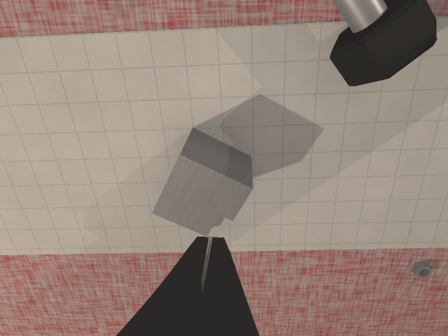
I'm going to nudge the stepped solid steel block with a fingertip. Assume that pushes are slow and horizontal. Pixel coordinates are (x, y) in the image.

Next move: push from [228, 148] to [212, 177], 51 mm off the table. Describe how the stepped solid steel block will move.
It slides along with almost no turn.

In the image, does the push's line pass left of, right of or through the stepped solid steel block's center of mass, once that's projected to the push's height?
Through it

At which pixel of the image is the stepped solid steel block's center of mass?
[205, 180]

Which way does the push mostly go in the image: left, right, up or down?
down
